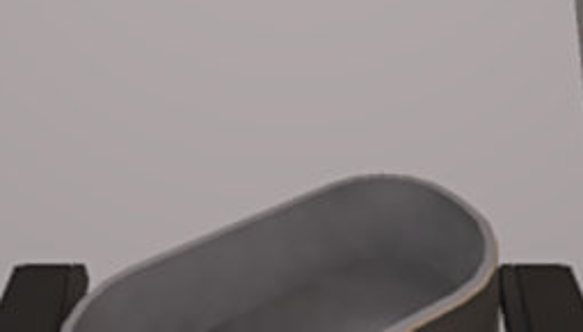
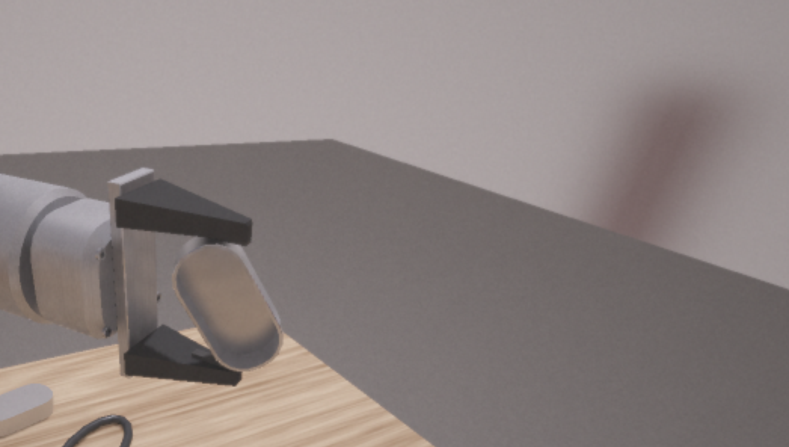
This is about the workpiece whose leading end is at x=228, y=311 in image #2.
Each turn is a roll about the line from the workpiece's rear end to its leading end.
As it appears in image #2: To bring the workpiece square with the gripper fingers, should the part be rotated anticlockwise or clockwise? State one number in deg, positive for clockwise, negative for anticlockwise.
30

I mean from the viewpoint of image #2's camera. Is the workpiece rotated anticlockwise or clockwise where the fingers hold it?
Anticlockwise

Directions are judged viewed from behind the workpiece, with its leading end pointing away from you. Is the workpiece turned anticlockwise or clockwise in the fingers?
Clockwise

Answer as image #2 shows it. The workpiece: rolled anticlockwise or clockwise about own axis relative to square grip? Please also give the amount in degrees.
Anticlockwise, 30 deg
